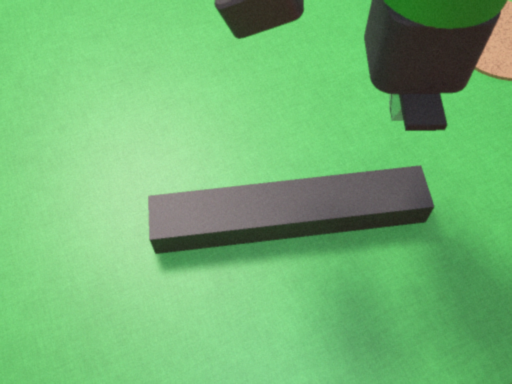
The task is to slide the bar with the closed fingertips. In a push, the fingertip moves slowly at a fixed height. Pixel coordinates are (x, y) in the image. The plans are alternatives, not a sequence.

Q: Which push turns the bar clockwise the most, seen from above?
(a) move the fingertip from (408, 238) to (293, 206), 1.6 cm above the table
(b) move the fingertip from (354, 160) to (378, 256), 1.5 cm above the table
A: (b)
